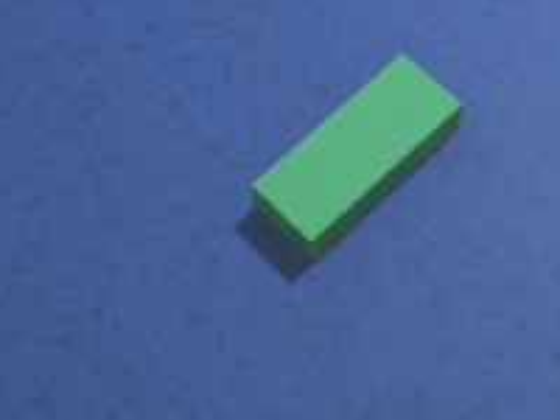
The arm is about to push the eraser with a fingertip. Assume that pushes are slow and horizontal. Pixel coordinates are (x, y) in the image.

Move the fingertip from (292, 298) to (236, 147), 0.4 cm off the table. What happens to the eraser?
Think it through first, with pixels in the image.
In the image, it goes mostly up.
The center of mass is at (358, 154).
The push's line passes left of the center of mass.
Pushing up, left of the center of mass, turns it clockwise.
Answer: It slides, and turns clockwise by about 20° (seen from above).
